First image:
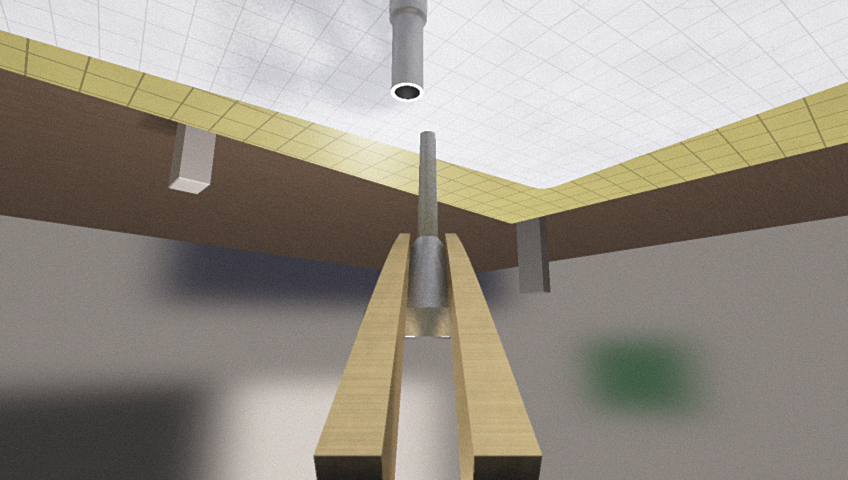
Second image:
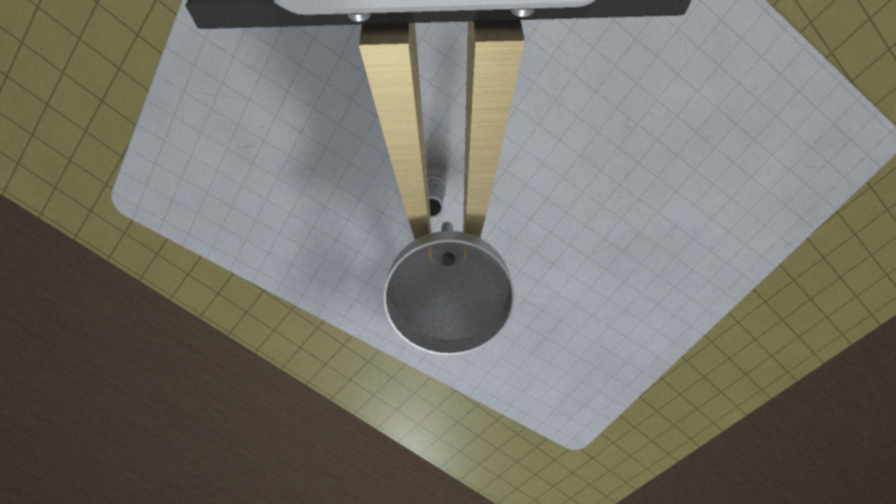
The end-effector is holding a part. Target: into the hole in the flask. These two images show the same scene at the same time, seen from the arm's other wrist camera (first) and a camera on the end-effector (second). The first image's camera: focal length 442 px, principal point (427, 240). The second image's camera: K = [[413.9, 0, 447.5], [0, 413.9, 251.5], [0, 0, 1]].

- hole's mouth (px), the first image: (407, 92)
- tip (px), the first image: (427, 134)
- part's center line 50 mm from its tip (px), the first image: (427, 243)
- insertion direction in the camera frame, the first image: [0.00, -0.97, 0.23]
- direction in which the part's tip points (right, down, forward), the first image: [0.00, -0.97, 0.23]
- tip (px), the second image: (447, 227)
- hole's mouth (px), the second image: (432, 207)
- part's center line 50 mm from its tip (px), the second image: (448, 261)
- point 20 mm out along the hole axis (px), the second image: (431, 217)
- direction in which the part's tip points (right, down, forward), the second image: [-0.01, -0.38, 0.92]
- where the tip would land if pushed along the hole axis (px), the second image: (446, 218)
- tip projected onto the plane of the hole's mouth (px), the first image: (427, 101)
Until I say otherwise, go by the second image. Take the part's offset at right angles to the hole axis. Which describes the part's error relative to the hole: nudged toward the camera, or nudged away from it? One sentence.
It's nudged away from the camera.
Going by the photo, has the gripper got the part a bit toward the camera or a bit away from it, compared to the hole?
A bit away from the camera, 7.0 mm.
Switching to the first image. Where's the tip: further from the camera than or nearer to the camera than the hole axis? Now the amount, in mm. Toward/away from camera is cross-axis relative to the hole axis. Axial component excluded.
further, 7.3 mm
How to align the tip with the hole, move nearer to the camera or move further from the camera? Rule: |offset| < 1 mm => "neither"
nearer
